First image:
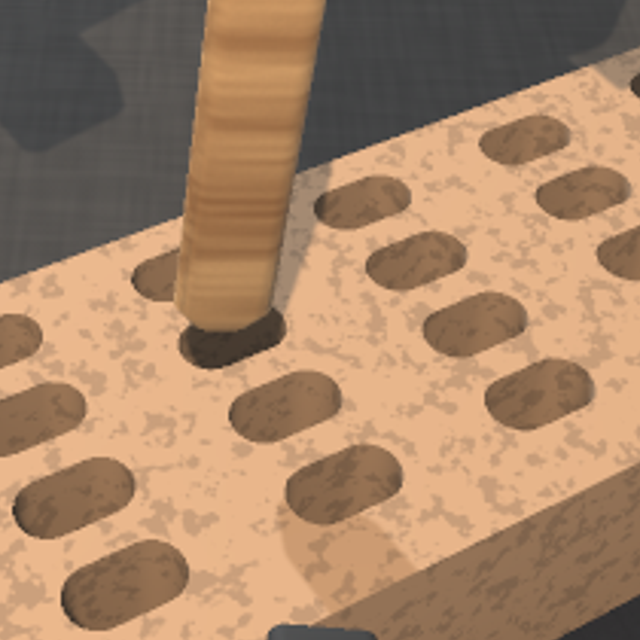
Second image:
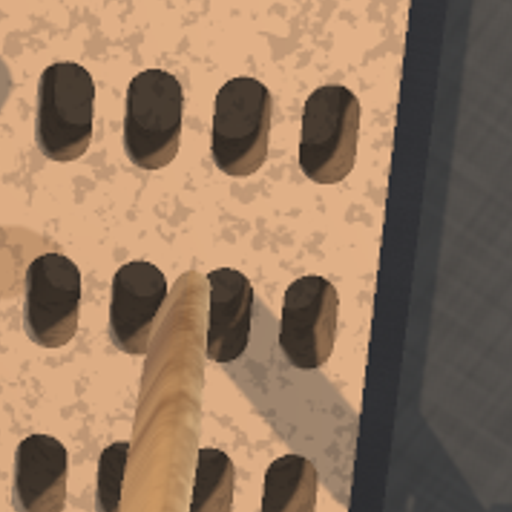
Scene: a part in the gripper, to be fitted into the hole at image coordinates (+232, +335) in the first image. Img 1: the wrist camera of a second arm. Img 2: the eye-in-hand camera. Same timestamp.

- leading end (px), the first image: [220, 320]
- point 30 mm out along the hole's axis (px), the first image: [240, 197]
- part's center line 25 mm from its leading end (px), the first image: [238, 196]
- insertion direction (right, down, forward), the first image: [0.01, 0.77, 0.63]
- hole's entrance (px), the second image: [223, 315]
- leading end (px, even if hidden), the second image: [181, 299]
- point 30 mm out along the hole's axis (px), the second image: [226, 375]
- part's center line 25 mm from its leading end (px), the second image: [174, 358]
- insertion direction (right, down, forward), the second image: [0.00, -0.22, 0.98]
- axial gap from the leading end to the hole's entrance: 15.4 mm
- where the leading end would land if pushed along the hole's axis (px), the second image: [182, 272]
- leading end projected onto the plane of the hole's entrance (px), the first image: [217, 388]
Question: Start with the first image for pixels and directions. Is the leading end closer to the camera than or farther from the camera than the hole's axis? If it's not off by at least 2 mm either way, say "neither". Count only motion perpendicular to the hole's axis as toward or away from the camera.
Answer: closer
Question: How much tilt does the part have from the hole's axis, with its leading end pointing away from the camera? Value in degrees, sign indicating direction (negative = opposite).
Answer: 0
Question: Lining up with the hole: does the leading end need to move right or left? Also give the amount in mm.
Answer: 2.0 mm right
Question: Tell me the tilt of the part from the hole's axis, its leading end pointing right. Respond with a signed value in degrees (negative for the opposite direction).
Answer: -4
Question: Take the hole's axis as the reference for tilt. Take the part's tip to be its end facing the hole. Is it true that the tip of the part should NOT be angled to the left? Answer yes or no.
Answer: yes
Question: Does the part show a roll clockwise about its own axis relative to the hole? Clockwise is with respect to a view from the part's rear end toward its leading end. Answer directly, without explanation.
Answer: yes
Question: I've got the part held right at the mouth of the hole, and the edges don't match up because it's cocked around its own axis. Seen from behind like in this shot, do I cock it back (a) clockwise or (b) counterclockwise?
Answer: b
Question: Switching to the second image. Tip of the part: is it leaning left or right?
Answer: Right.
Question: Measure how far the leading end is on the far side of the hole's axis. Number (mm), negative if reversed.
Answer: -8.3
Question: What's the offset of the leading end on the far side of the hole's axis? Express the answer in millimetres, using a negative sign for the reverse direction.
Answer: -8.3
